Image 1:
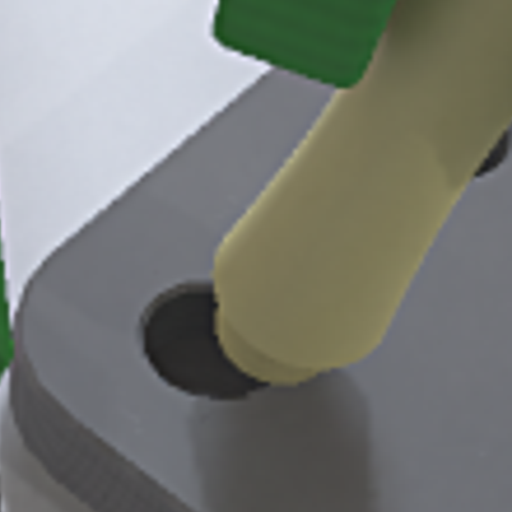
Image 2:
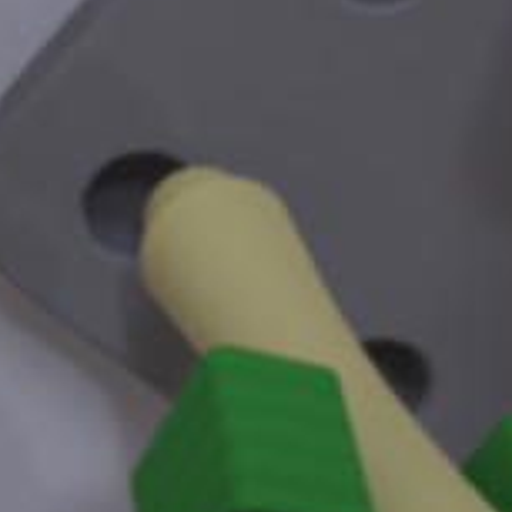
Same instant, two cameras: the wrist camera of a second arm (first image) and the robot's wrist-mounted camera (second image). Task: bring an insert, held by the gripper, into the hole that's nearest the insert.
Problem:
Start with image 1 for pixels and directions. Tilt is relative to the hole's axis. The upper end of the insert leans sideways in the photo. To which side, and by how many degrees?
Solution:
Right, 11°

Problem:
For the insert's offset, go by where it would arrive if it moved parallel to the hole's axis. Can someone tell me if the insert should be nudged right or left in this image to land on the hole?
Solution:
It should be nudged left.

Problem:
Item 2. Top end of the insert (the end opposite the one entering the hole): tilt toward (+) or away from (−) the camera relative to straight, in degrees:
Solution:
3°

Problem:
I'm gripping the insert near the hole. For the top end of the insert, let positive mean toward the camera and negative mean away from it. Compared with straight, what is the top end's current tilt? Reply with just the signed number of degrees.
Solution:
3
